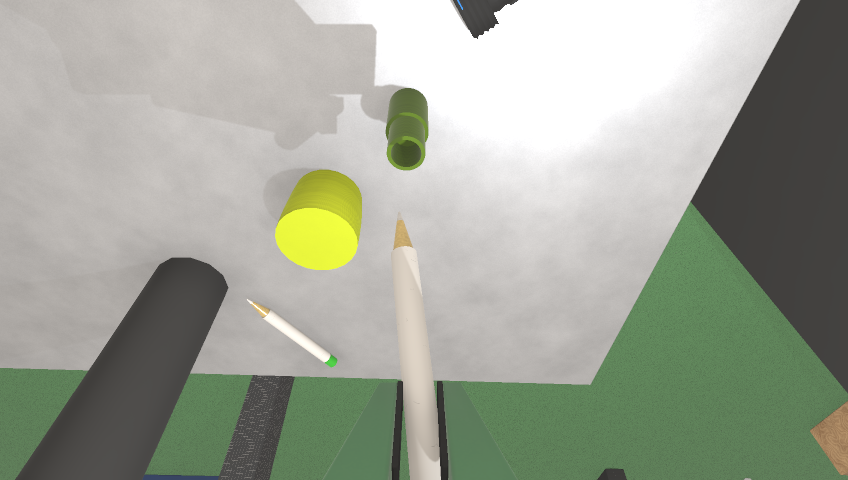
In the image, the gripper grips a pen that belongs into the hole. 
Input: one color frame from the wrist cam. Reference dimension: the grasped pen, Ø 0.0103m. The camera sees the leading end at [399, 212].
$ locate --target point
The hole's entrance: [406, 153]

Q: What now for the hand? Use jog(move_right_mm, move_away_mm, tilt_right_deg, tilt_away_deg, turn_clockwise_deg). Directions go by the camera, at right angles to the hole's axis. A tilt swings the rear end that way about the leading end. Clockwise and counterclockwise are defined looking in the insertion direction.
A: jog(1.7, 0.6, -7, -11, 0)
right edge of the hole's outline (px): [421, 154]
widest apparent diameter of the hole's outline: 31 px
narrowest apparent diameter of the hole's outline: 27 px
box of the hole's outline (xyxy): [390, 139, 421, 167]
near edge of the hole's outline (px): [406, 140]
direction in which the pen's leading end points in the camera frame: [-0.11, -0.78, 0.62]
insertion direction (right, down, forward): [0.00, -0.64, 0.77]
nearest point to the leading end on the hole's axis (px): [403, 213]
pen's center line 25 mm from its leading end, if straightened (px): [396, 251]
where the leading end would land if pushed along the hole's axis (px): [402, 152]
